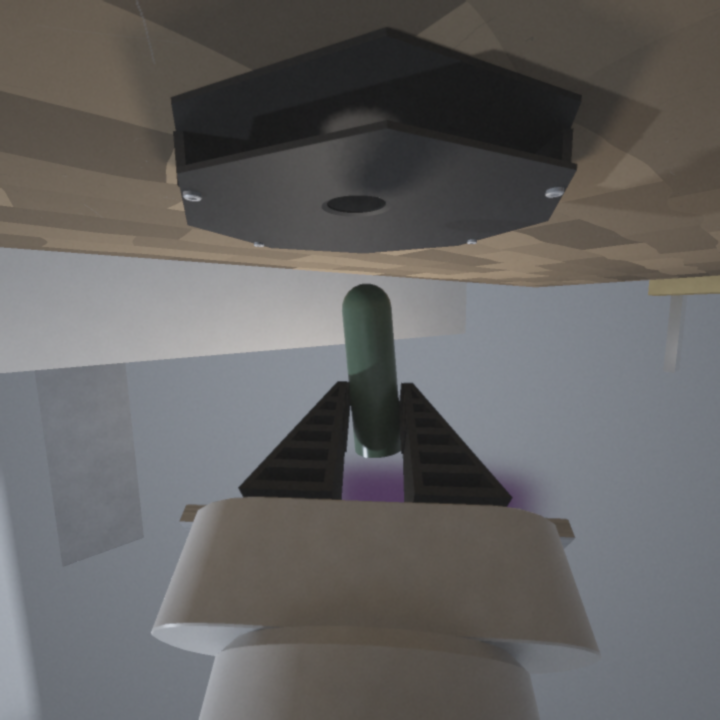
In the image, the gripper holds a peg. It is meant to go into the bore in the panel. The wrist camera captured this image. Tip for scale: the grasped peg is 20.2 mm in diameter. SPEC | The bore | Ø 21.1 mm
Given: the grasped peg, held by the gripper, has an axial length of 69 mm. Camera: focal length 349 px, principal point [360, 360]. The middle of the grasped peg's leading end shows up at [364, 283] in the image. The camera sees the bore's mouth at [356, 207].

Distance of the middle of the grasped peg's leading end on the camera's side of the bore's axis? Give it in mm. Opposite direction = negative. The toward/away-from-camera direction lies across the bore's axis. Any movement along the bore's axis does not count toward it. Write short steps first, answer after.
Tip at [364, 283], bore at [356, 207]
Gap along the axis ≈ 26.0 mm
Pushed straight in, it lands at [363, 215]
Its miss has a component of 9.0 px farther from the camera
Scale that way ≈ 0.77 px/mm
Offset = 9.0 / 0.77 = 11.7 mm
Answer: -11.7
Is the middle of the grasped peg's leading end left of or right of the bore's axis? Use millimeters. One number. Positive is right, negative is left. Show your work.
Tip at [364, 283], bore at [356, 207]
Gap along the axis ≈ 26.0 mm
Pushed straight in, it lands at [363, 215]
Its miss has a component of 6.9 px right
Scale that way ≈ 2.68 px/mm
Offset = 6.9 / 2.68 = 2.6 mm
Answer: 2.6
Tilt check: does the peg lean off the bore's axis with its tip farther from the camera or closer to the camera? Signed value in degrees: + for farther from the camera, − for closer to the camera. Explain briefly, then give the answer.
If it were straight, the peg would be seen about 85° from end-on
It's seen about 85° from end-on
Its tail end leans 85 - 85 = 0°
Answer: 0
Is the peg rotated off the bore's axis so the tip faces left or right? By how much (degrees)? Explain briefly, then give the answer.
Tip at [364, 283]
50 mm back along its center line: [374, 405]
If it were straight, that would be at [366, 405]
The difference has a component of 8.8 px right
At about 2.39 px/mm, that's 8.8 / 2.39 = 3.7 mm
Its tail end leans asin(3.7 / 50) = 4° that way, so its tip points left
Answer: 4° left
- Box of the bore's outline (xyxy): [326, 197, 386, 215]
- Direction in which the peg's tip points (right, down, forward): [-0.09, -0.99, -0.13]
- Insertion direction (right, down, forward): [-0.02, -0.99, -0.13]
